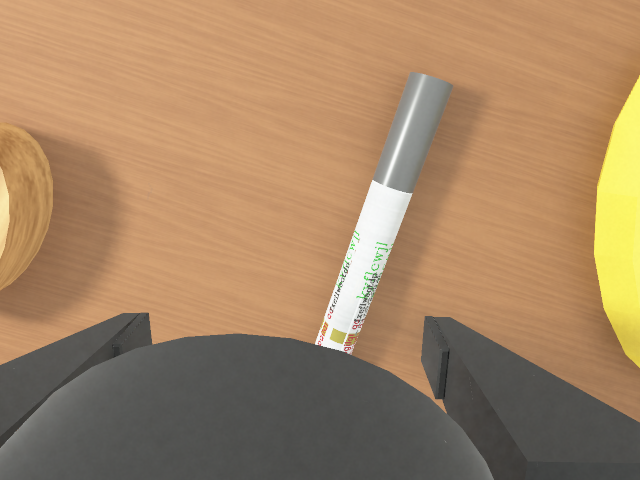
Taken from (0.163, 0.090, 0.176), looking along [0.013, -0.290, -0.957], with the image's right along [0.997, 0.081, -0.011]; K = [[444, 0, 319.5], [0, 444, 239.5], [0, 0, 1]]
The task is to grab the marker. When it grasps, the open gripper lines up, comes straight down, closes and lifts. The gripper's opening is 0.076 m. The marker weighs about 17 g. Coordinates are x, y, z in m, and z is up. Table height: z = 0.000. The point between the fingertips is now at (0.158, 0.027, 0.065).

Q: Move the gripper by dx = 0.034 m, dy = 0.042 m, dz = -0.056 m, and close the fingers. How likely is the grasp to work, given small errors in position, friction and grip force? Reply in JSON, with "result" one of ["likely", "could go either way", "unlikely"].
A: {"result": "could go either way"}

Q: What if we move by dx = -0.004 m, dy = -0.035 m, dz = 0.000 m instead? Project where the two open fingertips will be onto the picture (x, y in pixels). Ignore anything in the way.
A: (142, 435) and (392, 439)

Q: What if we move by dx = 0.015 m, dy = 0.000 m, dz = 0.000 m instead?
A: (203, 338) and (473, 342)
